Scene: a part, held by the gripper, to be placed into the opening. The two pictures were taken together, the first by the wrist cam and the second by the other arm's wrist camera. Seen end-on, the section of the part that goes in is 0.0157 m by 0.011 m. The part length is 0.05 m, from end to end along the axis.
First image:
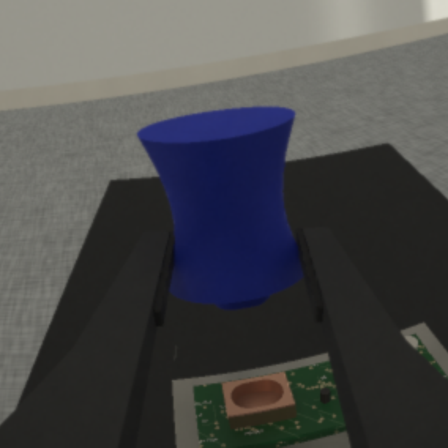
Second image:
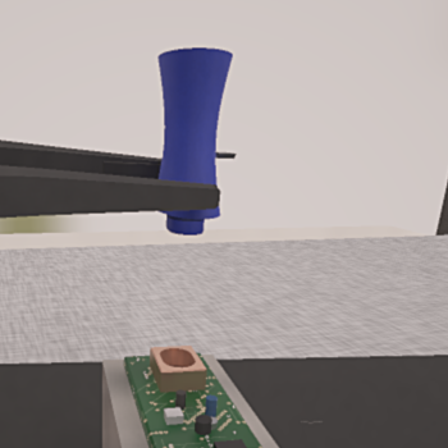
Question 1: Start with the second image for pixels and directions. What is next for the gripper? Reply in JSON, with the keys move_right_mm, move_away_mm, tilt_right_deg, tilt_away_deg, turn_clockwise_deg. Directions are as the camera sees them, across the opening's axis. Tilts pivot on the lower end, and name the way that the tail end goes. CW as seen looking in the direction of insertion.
{"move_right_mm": 0.0, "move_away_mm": 0.0, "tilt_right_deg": 0, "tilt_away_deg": 0, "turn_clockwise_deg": 0}
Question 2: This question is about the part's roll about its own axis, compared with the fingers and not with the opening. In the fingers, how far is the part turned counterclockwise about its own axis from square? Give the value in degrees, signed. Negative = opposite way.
7
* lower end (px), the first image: (241, 296)
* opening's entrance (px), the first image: (257, 393)
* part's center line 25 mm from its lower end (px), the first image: (230, 219)
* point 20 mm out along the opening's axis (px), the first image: (250, 355)
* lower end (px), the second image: (184, 230)
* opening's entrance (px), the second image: (177, 357)
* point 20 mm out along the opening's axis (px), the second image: (180, 303)
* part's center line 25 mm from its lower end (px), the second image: (188, 149)
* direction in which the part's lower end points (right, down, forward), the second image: [-0.05, 0.94, 0.33]
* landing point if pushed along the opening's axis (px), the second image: (177, 357)
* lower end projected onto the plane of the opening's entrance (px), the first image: (257, 393)
